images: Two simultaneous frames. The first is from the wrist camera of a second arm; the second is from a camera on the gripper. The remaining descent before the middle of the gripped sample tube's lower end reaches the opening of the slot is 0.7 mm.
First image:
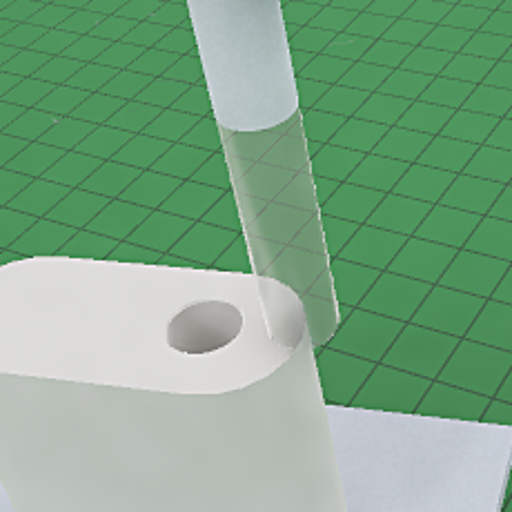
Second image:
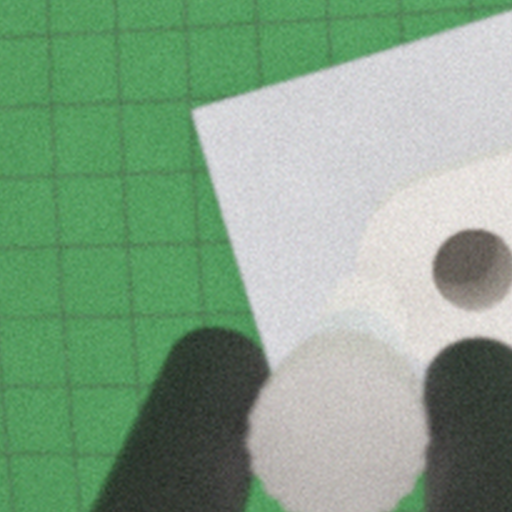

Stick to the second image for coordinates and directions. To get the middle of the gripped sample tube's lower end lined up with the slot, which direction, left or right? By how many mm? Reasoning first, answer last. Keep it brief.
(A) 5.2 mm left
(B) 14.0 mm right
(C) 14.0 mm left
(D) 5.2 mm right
Tip at (364, 311), slot at (474, 270)
Gap along the axis ≈ 0.7 mm
Pushed straight in, it lands at (364, 310)
Its miss has a component of 109.6 px left
Scale that way ≈ 7.83 px/mm
Offset = 109.6 / 7.83 = 14.0 mm
Answer: B

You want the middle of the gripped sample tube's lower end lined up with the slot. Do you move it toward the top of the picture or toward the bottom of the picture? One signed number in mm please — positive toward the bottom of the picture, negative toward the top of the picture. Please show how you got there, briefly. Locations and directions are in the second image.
Tip at (364, 311), slot at (474, 270)
Gap along the axis ≈ 0.7 mm
Pushed straight in, it lands at (364, 310)
Its miss has a component of 40.2 px toward the bottom of the picture
Scale that way ≈ 7.69 px/mm
Offset = 40.2 / 7.69 = 5.2 mm
Answer: -5.2
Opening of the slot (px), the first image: (204, 324)
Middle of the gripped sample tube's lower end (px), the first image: (304, 327)
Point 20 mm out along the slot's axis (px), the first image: (172, 214)
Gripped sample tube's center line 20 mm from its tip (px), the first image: (279, 214)
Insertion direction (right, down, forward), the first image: [0.10, 0.80, 0.59]
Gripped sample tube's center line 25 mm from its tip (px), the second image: (358, 340)
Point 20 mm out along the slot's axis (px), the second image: (484, 286)
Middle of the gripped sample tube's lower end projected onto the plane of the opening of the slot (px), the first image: (305, 331)
